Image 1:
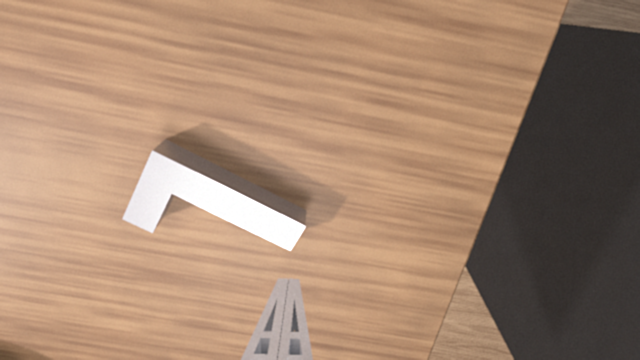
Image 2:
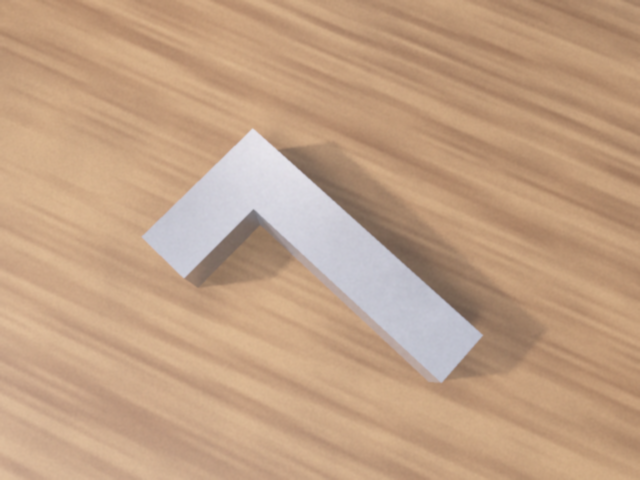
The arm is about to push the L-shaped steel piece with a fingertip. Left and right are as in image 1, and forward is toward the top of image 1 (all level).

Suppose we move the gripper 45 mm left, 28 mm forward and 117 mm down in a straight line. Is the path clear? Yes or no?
Yes
